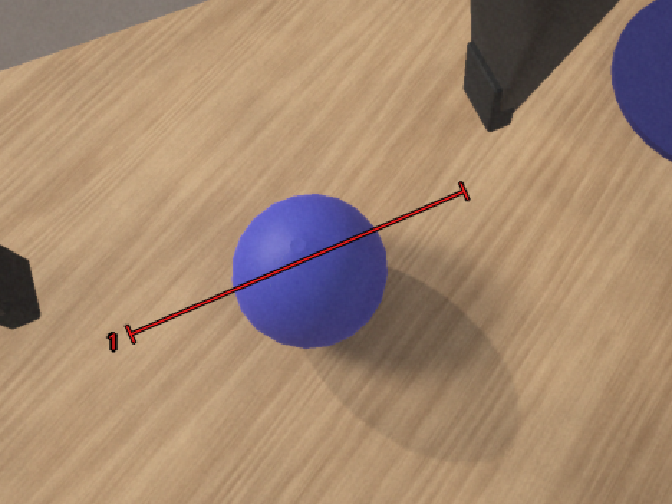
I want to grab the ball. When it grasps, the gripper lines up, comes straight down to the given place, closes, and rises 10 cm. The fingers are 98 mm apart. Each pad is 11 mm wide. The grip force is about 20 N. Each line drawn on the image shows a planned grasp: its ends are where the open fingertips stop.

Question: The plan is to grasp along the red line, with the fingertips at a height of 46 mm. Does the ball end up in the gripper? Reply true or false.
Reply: false
